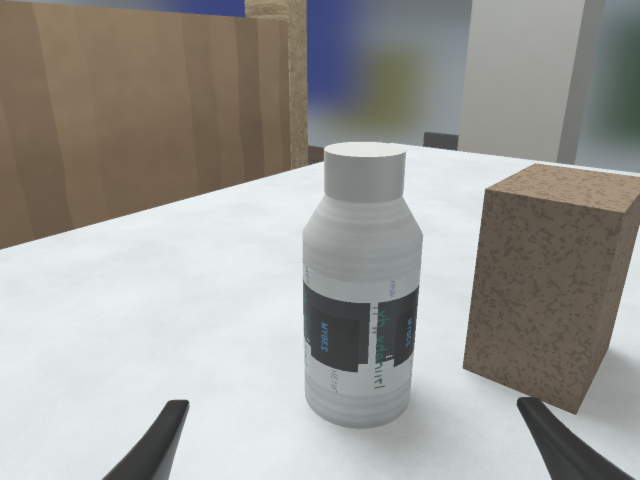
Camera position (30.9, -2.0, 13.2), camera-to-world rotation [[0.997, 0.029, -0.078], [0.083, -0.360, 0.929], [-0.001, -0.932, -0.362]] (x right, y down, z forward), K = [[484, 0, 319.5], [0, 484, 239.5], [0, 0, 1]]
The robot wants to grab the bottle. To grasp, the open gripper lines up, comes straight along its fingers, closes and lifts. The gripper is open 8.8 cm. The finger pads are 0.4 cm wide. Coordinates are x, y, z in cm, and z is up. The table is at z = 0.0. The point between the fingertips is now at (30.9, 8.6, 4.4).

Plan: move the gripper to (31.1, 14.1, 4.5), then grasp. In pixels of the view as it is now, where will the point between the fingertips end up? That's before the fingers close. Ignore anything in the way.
(361, 303)

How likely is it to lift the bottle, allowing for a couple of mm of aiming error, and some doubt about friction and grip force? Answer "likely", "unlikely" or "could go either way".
likely

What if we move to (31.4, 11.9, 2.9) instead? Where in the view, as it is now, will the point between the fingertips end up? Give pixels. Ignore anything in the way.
(370, 375)

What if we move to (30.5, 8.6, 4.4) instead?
(340, 402)

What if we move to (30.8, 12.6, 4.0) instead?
(352, 334)
